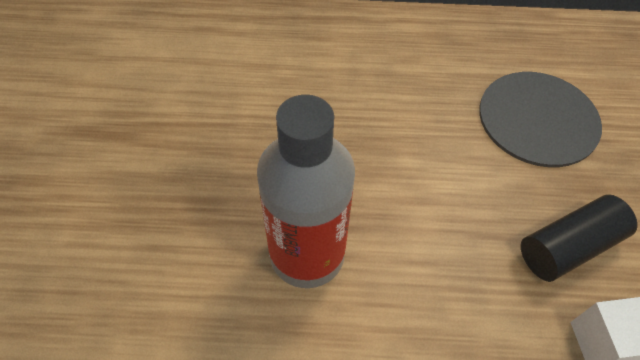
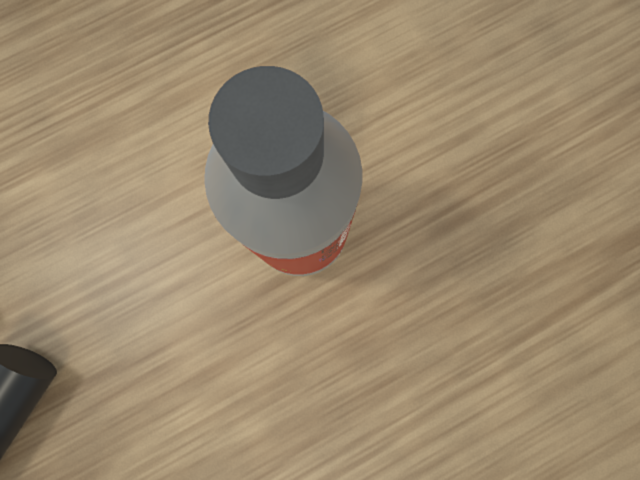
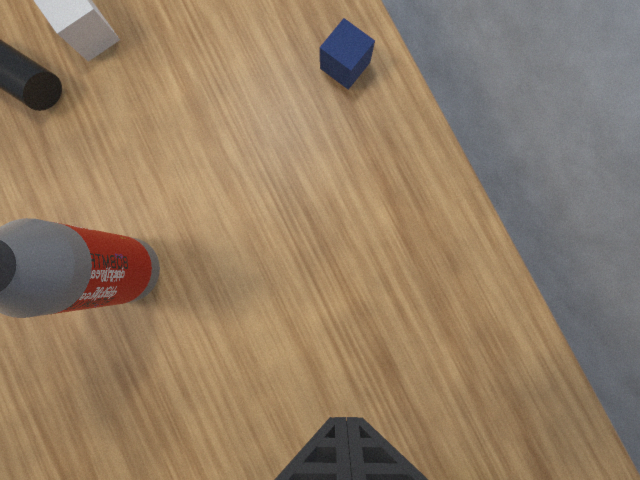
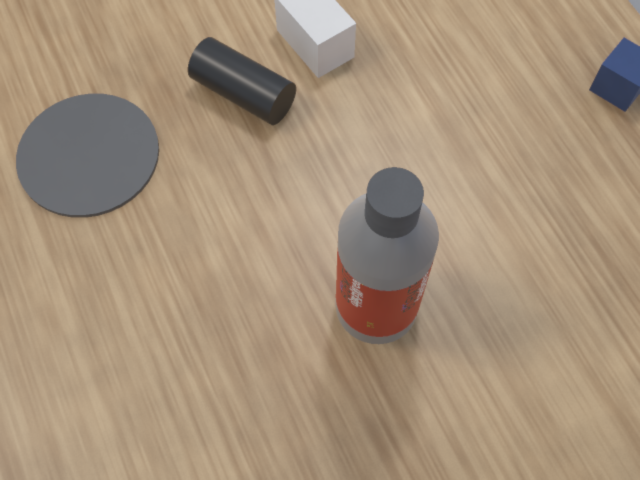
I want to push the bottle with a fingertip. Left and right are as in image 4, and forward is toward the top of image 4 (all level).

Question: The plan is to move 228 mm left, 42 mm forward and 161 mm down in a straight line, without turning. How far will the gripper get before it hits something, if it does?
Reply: About 187 mm
